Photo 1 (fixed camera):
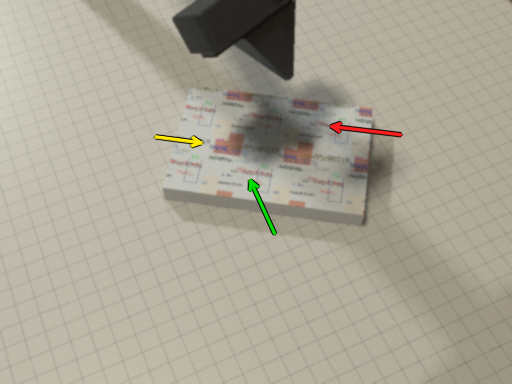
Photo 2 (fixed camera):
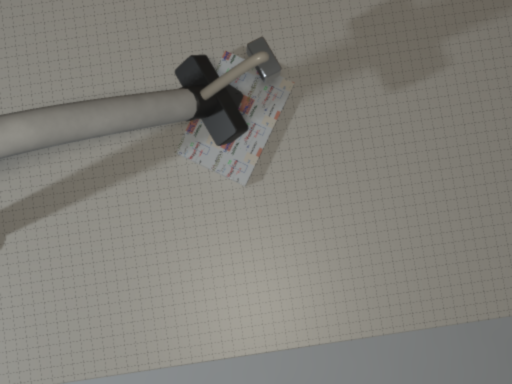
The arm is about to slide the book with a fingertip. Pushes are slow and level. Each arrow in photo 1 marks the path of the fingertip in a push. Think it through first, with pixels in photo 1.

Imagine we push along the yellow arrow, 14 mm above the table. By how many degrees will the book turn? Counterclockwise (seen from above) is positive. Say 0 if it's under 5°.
Center of mass: [271, 152]
Path: [156, 136] to [200, 142]
Looking along the push, its line passes 2 mm right of the center of mass.
That leaves almost no lever to turn it.
Answer: 0
